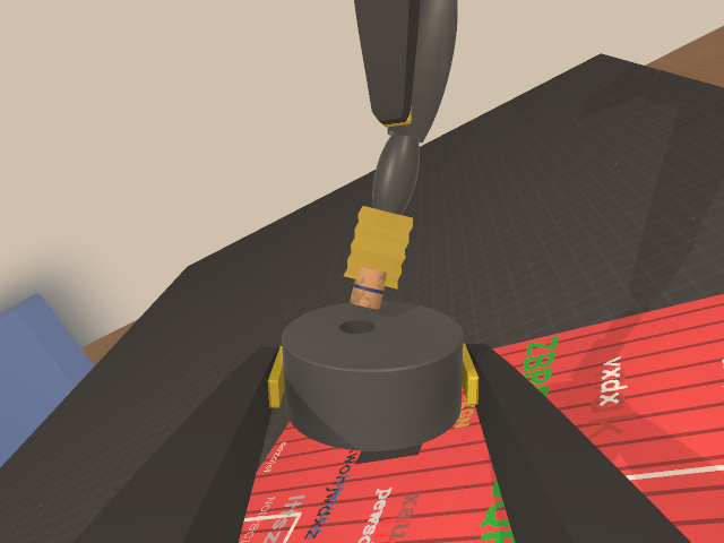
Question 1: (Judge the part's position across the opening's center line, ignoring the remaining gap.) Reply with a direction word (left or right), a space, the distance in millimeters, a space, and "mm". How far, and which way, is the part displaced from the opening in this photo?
right 2 mm
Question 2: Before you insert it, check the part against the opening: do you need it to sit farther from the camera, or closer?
Closer
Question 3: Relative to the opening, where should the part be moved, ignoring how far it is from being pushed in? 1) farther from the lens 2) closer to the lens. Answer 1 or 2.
2
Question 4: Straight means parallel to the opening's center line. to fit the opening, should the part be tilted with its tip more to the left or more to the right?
right
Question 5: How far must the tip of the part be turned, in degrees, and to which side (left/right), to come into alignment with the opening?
15 degrees, right
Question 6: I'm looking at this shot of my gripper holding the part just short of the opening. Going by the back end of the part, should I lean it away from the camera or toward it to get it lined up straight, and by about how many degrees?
Toward the camera, 15°
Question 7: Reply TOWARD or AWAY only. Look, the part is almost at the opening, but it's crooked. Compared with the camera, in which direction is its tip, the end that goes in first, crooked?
TOWARD
